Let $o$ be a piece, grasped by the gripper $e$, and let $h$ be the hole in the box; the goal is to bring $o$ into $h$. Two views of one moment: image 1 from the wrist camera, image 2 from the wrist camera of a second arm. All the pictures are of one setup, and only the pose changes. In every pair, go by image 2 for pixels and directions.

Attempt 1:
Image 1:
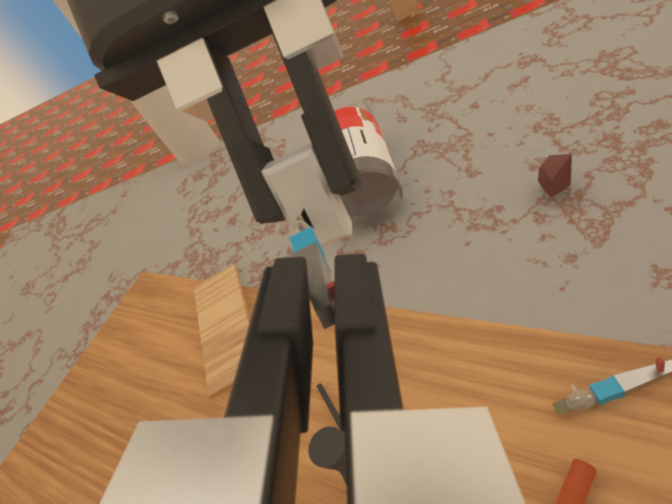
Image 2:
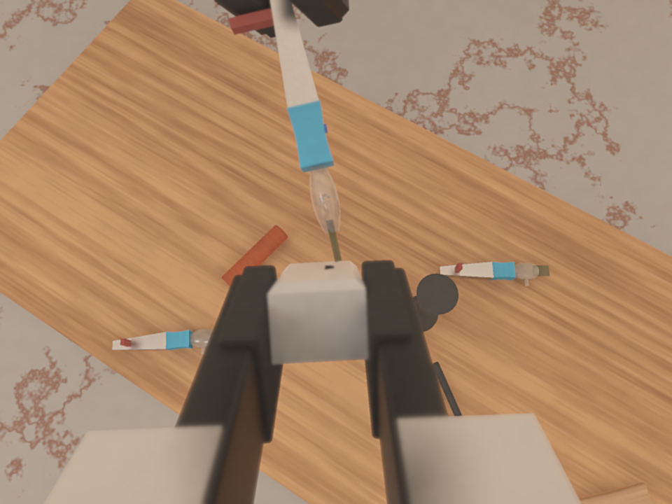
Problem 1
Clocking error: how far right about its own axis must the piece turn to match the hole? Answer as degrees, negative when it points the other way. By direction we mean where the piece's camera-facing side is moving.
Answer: 1
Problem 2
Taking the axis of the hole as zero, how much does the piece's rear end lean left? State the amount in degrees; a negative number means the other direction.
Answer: 10
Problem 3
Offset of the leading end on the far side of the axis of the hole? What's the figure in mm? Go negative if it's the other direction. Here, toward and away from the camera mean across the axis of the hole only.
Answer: 0.6
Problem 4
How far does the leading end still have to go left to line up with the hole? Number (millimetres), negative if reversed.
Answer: 2.3
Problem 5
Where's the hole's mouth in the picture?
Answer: x=329, y=267
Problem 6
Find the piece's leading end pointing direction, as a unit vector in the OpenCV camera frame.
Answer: [0.22, 0.97, 0.05]

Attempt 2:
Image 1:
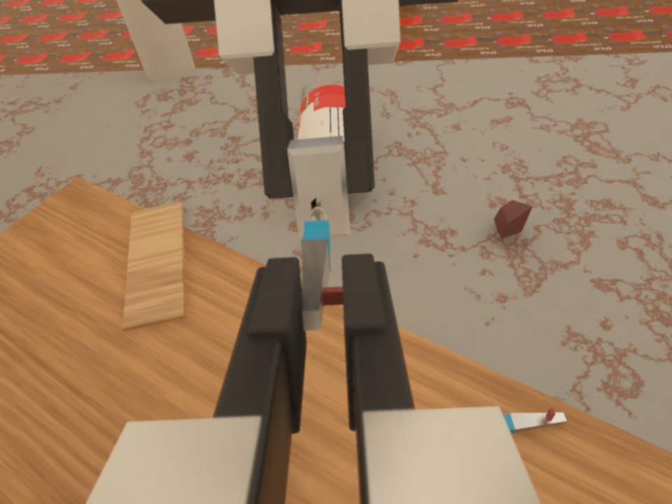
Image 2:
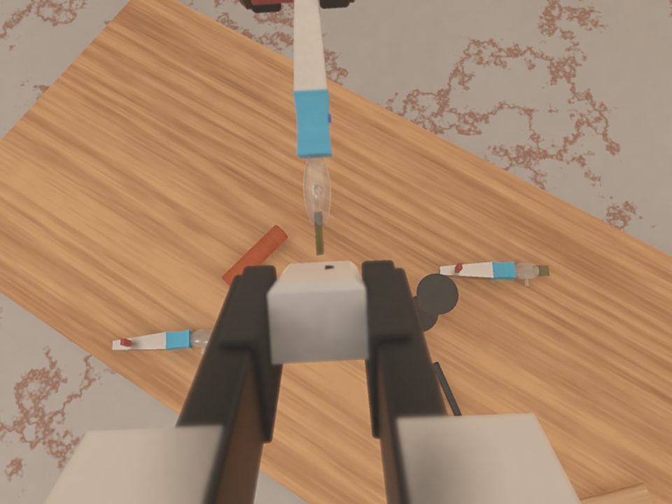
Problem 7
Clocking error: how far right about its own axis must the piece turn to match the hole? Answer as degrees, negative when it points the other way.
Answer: 2
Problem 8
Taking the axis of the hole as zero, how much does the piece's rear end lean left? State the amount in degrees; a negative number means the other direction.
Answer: 0
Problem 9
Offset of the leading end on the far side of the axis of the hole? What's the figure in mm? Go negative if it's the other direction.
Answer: -0.6
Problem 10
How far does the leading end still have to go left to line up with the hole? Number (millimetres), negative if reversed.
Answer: -1.9
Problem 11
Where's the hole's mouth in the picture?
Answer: x=329, y=267
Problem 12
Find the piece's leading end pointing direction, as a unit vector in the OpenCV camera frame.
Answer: [0.05, 0.99, 0.10]
